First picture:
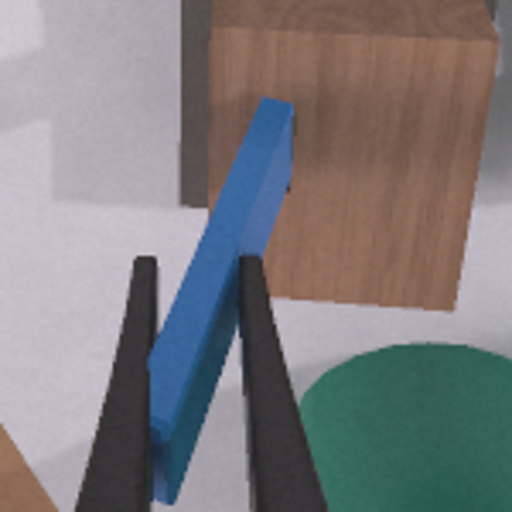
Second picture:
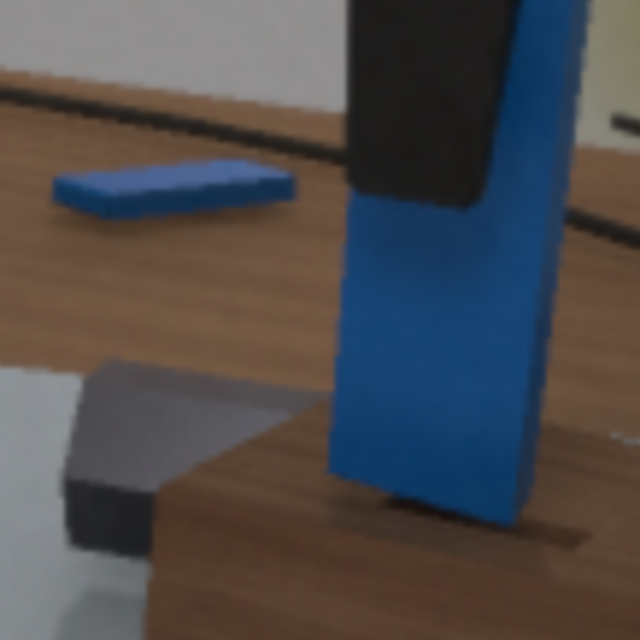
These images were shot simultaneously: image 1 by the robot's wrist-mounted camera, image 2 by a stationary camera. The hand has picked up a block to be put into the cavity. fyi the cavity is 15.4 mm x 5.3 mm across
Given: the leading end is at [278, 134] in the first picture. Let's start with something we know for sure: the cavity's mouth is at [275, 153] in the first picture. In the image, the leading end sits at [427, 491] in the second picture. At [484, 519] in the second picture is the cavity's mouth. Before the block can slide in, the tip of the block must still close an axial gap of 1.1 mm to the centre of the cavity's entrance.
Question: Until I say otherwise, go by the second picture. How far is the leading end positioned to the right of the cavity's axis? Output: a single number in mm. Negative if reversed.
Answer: -4
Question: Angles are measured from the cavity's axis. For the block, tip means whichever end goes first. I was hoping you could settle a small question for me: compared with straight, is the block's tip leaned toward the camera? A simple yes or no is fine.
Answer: No
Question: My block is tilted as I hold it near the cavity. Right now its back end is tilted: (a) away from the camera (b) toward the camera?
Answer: b
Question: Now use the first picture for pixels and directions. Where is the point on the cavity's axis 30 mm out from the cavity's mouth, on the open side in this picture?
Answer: [278, 336]
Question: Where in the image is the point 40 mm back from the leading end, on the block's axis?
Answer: [176, 395]
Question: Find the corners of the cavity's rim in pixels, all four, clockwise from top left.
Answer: [260, 111], [295, 114], [290, 193], [256, 191]
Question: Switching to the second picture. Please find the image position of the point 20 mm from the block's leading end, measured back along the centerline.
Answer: [450, 259]
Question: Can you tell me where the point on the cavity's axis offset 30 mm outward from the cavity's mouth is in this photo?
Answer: [534, 122]
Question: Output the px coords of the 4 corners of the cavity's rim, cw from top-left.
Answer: [375, 505], [400, 489], [594, 533], [572, 550]
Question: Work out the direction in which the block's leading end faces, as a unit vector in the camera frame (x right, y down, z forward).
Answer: [-0.01, 0.86, 0.50]
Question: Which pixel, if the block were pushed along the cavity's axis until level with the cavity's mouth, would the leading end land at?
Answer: [426, 505]
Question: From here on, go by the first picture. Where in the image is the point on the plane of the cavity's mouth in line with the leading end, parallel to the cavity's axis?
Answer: [278, 129]
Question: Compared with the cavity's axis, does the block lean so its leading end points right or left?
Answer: right
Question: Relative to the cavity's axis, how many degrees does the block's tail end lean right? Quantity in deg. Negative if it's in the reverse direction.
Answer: -17
